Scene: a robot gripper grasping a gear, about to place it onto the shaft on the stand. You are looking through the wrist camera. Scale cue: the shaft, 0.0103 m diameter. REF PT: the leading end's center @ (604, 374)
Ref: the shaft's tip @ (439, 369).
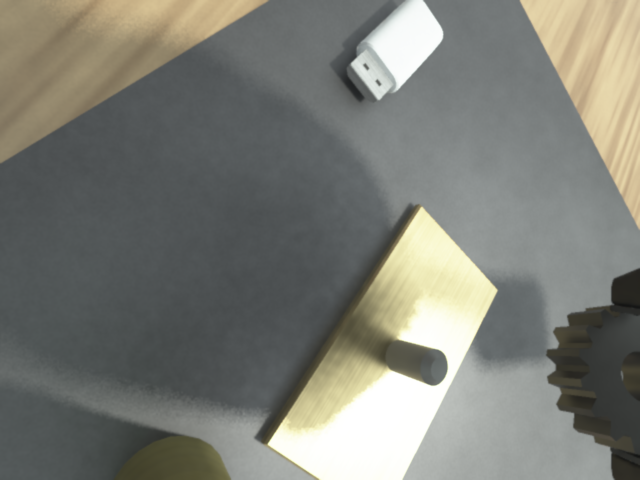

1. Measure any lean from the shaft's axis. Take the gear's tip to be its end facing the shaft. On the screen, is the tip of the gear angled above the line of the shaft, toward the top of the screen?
No
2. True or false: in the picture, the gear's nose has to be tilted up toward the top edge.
True
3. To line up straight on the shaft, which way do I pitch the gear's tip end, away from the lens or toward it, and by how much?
Toward the lens, 18°
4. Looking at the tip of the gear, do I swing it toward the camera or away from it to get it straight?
Toward
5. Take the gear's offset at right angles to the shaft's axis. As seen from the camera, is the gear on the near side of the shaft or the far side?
far
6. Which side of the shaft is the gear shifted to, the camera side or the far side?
The far side, 23.4 mm.
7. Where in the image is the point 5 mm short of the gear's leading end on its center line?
(623, 375)
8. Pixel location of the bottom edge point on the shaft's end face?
(437, 380)
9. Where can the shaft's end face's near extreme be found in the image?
(431, 367)
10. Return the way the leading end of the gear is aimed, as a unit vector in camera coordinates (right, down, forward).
[-0.20, 0.26, 0.94]
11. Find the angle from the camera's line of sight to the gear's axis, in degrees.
46
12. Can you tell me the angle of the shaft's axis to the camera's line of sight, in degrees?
45
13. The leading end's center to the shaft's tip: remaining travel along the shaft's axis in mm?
28.4 mm
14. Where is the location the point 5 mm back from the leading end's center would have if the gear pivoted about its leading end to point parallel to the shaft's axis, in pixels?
(627, 379)
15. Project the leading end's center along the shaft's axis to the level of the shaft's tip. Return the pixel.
(501, 351)
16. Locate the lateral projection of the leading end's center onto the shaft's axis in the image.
(537, 400)
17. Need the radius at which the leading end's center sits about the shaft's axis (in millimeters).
25.1
